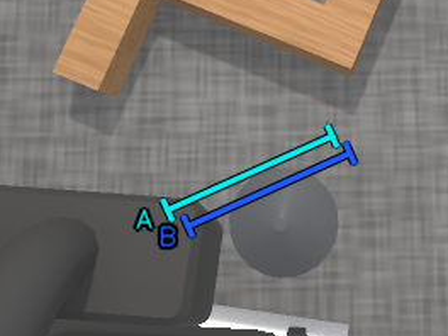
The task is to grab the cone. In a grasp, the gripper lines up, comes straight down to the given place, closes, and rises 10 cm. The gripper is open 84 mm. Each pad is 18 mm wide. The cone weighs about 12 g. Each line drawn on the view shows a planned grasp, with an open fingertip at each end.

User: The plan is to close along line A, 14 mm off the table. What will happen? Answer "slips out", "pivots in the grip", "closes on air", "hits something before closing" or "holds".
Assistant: closes on air
